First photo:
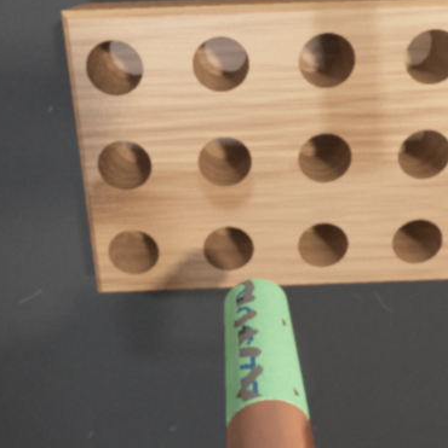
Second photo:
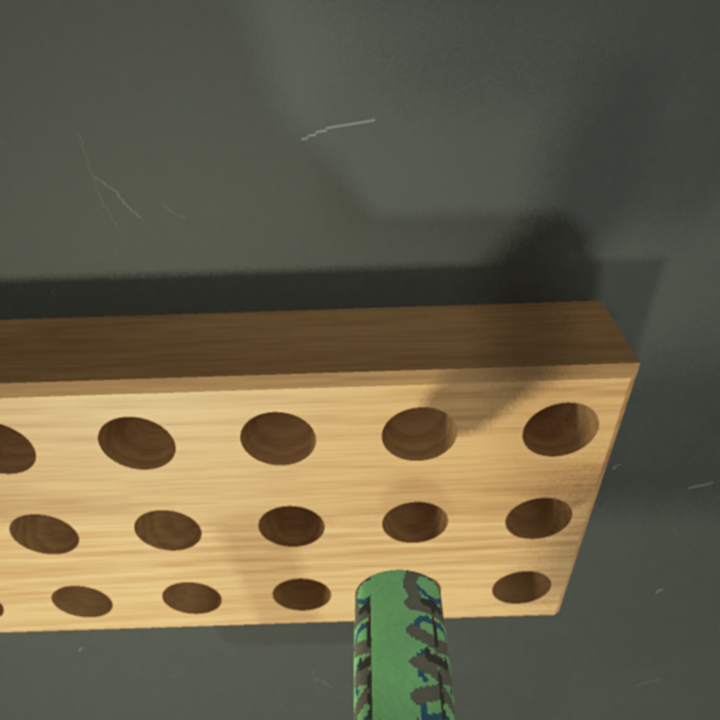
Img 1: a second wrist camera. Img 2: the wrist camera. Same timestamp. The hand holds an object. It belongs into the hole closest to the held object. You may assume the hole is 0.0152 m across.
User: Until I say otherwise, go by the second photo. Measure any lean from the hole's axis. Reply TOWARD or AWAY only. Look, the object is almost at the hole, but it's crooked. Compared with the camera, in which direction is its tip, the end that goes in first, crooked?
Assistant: AWAY
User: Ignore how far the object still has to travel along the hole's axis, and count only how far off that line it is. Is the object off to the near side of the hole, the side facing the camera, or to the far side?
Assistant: far
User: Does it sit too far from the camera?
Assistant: Yes.
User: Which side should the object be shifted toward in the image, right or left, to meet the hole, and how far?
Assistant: Right, 7 mm
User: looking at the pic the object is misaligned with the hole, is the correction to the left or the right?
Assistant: to the right
